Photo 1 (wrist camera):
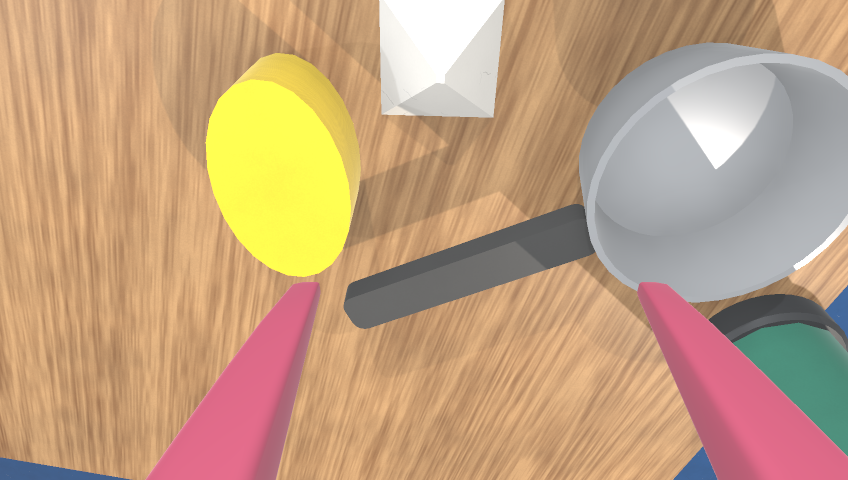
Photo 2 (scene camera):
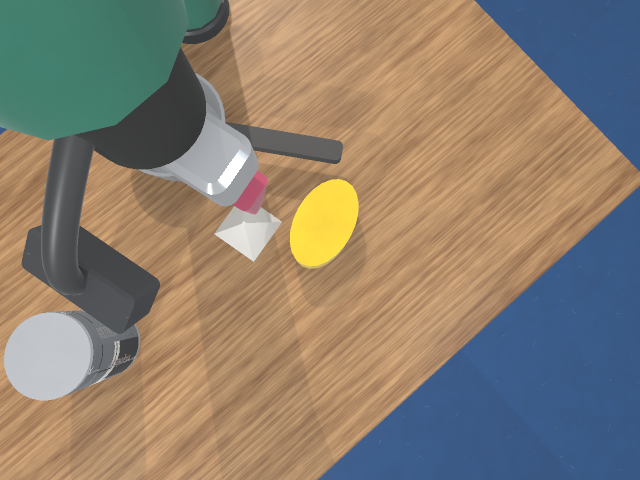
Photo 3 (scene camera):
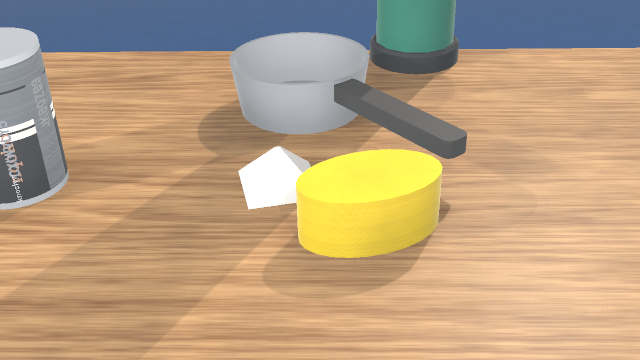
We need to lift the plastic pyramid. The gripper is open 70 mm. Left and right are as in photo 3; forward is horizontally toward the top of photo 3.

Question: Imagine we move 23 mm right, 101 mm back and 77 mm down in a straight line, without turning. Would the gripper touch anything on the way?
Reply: No.
